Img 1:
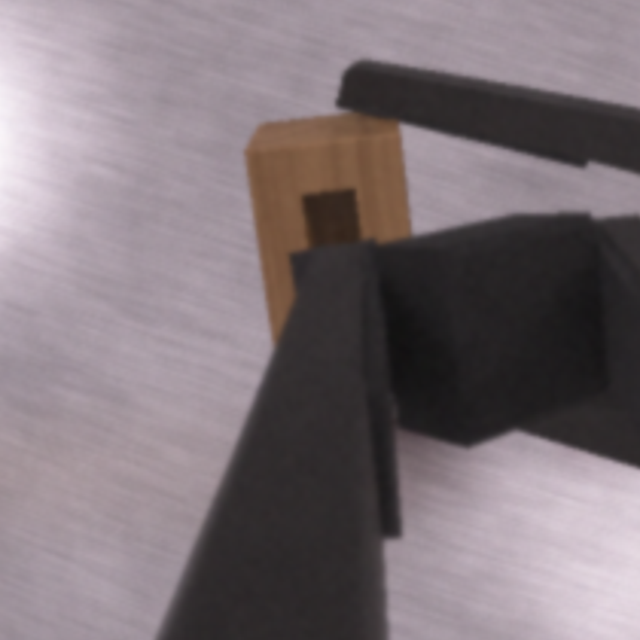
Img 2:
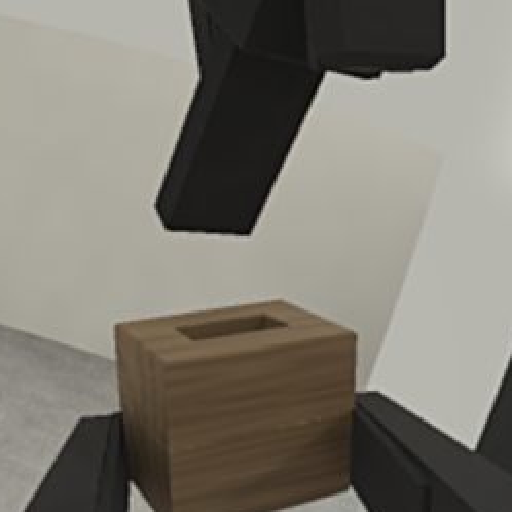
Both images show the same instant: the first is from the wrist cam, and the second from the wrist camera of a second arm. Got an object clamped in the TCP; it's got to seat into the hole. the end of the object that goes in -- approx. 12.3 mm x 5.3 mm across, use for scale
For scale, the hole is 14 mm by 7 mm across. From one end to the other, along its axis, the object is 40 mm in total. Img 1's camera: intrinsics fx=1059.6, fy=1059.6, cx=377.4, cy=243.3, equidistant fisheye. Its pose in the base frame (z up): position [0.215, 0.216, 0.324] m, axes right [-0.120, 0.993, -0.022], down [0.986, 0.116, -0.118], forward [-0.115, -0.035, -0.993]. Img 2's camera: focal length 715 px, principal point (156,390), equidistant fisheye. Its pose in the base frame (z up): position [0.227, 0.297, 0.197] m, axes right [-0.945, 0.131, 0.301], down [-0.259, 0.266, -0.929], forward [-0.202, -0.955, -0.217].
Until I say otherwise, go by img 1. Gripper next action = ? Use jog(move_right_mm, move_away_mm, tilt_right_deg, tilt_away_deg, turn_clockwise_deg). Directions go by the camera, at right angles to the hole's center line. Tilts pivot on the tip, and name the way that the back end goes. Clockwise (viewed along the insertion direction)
jog(1.9, -3.1, -29, 17, -1)

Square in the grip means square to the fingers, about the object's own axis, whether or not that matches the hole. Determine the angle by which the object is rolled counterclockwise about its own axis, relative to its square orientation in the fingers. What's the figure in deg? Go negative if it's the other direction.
3.1
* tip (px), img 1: (315,300)
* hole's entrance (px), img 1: (335,244)
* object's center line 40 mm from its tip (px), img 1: (538,327)
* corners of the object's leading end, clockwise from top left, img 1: (287,253), (326,244), (342,345), (304,356)
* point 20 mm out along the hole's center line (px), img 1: (332,291)
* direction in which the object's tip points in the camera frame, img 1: [-0.53, -0.01, 0.85]
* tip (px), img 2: (202,222)
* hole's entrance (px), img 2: (231,326)
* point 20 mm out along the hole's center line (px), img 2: (227,177)
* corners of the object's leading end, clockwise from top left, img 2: (153,207), (236,213), (249,238), (164,232)
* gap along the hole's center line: 14 mm
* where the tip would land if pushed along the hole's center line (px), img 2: (205,324)
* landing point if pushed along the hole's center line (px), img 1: (318,266)
